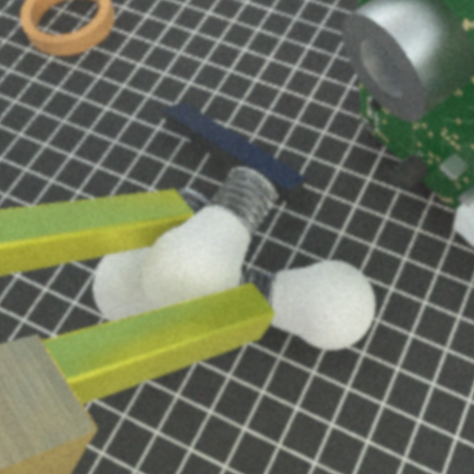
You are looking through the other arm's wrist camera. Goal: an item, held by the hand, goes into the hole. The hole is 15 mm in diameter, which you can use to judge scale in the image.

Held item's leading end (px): (255, 185)
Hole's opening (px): (382, 68)
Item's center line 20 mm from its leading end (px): (212, 244)
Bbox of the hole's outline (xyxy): [360, 40, 404, 96]
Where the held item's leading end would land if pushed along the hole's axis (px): (344, 120)
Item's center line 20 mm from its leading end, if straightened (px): (190, 231)
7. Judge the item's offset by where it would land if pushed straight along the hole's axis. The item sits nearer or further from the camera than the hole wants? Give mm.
Further, 39.0 mm.
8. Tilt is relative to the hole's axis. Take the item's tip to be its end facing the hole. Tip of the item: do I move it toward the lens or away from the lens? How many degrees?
Toward the lens, 17°
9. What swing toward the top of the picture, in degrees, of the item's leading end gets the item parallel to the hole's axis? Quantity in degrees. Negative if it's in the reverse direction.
-17
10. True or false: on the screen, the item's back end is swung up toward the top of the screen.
False
